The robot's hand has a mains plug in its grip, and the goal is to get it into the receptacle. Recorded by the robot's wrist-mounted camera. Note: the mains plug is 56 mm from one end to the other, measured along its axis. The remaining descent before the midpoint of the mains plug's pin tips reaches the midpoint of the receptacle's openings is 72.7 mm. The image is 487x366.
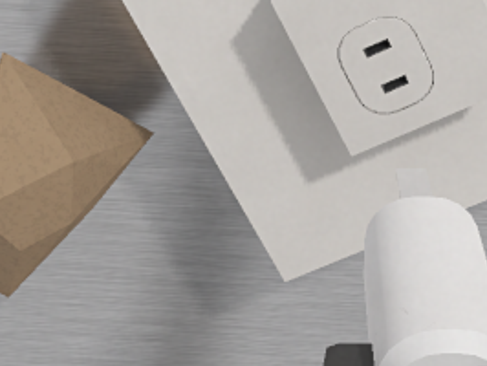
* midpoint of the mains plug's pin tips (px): x=409, y=196
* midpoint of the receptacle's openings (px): x=386, y=66
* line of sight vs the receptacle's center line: 24 deg
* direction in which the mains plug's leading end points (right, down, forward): [0.00, -0.34, 0.94]
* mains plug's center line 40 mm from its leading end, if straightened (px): x=435, y=327
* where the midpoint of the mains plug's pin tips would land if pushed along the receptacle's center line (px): x=383, y=61

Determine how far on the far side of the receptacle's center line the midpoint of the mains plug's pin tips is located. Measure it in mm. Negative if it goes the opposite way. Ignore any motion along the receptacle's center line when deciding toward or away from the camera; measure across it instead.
-1.7

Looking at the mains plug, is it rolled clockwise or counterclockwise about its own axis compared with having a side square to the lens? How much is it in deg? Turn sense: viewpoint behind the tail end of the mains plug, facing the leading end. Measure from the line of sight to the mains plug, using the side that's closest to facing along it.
clockwise, 11 deg

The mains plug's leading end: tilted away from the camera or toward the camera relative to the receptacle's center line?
toward

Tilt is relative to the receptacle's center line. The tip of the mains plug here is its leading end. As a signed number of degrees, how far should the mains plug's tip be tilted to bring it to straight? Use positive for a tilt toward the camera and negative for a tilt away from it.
-2°

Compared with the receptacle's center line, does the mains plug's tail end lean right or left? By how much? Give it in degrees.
left, 1 deg

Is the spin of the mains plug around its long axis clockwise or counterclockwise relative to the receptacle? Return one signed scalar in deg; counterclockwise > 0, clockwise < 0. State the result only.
-26

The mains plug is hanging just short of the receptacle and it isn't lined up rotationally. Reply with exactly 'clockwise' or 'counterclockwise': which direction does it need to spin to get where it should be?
counterclockwise
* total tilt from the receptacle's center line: 2 deg
